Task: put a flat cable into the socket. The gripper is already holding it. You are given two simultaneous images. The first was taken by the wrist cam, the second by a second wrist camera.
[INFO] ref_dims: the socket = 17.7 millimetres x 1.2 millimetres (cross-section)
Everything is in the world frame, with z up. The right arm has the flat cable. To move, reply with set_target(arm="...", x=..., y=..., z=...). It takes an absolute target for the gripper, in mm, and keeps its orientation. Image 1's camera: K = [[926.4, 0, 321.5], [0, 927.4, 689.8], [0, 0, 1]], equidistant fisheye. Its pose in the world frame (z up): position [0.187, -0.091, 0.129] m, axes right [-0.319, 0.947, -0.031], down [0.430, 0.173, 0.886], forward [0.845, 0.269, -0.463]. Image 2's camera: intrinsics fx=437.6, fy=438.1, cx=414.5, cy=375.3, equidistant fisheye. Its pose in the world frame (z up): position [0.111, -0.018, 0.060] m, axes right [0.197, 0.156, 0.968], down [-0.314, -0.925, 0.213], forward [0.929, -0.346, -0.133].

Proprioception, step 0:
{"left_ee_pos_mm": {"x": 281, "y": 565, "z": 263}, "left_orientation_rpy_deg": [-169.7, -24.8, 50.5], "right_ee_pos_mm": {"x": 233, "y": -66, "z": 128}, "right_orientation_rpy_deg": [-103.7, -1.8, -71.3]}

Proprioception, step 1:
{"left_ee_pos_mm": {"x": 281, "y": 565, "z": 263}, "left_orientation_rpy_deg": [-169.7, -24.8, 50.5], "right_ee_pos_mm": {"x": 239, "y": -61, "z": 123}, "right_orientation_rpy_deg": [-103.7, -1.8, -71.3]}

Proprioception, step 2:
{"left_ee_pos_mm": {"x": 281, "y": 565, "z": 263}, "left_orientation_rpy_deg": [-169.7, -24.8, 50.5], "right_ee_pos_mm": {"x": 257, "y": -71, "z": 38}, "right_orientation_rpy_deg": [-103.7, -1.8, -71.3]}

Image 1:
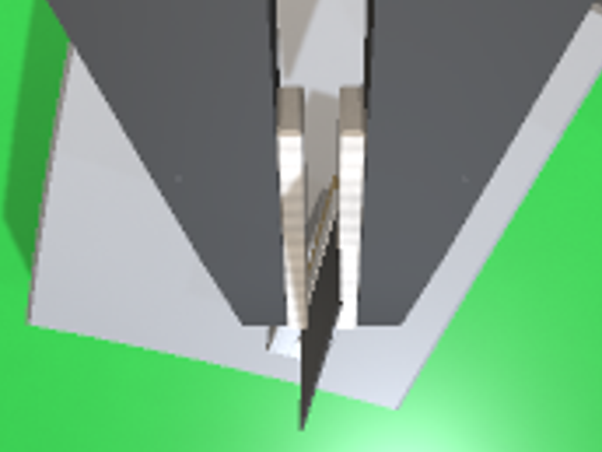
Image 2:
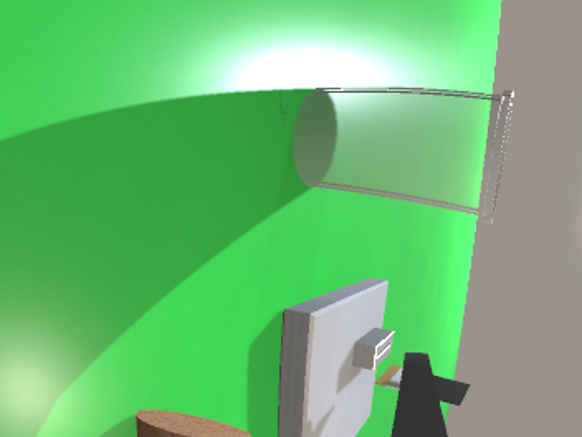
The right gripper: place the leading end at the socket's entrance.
set_target(arm="right", x=270, y=-66, z=34)
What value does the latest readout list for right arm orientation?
[-103.7, -1.8, -71.3]
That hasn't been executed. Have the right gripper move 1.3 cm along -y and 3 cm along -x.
set_target(arm="right", x=227, y=-84, z=38)
